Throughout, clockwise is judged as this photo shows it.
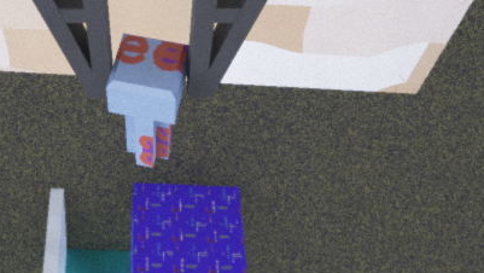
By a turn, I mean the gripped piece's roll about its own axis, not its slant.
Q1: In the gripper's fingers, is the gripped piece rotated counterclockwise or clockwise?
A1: clockwise
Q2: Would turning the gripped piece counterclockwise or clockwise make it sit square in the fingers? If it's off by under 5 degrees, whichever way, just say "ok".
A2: counterclockwise
